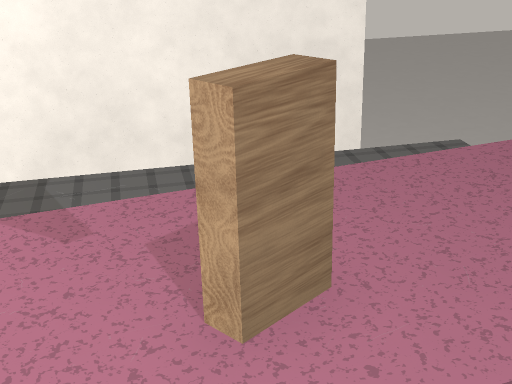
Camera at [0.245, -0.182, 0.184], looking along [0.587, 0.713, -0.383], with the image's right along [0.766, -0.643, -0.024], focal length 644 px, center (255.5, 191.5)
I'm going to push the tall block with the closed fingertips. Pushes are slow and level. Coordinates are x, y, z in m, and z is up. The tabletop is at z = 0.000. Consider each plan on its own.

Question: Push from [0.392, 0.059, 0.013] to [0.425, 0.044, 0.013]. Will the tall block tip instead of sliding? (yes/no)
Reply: no

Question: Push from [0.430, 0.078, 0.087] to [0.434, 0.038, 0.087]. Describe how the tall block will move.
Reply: It starts to tip over.
